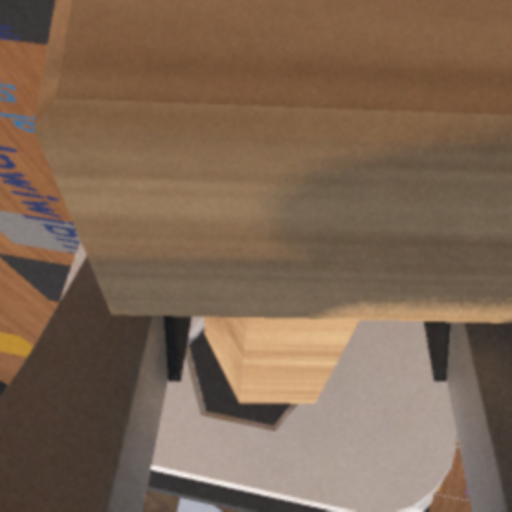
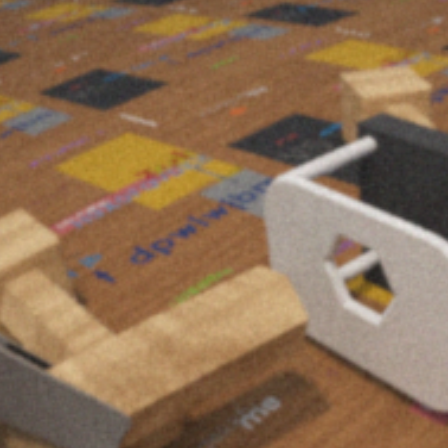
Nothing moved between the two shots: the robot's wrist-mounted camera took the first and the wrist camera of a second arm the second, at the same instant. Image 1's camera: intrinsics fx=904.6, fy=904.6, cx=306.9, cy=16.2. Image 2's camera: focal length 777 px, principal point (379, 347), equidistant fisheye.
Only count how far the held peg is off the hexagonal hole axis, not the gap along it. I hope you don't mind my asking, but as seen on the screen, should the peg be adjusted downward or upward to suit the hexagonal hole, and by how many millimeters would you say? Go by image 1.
Upward, 1.8 mm

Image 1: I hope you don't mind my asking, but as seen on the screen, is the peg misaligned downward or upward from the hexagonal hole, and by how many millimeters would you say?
Downward, 1.8 mm

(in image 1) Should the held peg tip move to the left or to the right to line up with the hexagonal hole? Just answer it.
left

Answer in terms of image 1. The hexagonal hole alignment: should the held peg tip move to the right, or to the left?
left

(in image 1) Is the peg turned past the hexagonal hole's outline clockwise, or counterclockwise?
counterclockwise

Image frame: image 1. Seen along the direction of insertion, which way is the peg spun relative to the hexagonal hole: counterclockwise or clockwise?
It's spun counterclockwise.

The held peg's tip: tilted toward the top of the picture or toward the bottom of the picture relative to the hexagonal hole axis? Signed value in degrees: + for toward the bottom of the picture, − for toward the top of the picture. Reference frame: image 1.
-1

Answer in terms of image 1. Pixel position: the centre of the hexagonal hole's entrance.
(253, 355)

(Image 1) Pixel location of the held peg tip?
(278, 336)

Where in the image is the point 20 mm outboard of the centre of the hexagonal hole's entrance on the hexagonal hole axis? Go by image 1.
(247, 327)

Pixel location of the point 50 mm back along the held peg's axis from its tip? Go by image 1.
(300, 239)

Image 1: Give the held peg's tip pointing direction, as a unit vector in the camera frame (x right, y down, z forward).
[-0.08, 0.53, 0.85]

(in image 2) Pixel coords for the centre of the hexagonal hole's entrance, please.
(358, 279)

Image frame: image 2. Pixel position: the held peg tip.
(283, 305)

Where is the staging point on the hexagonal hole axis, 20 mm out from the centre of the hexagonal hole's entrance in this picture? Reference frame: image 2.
(303, 313)

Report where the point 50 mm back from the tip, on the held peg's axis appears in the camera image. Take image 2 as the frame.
(113, 394)

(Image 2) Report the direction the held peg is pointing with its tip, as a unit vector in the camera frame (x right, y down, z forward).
[0.74, -0.43, 0.51]

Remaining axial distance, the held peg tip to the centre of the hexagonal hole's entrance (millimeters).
21.8 mm

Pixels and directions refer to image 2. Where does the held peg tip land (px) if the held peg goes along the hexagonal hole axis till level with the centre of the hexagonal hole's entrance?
(343, 270)

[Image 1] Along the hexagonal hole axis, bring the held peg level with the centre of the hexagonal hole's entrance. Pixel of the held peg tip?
(281, 365)
